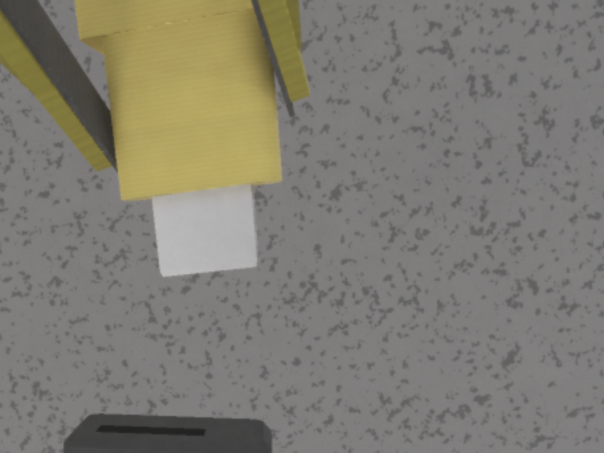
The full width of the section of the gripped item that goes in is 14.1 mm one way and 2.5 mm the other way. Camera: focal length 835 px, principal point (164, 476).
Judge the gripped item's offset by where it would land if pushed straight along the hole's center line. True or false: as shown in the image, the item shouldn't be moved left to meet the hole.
False
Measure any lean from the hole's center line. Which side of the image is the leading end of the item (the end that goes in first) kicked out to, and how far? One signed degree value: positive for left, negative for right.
-7°
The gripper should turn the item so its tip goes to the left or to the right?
So the tip goes to the left.
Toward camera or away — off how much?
3.6 mm away from the camera.
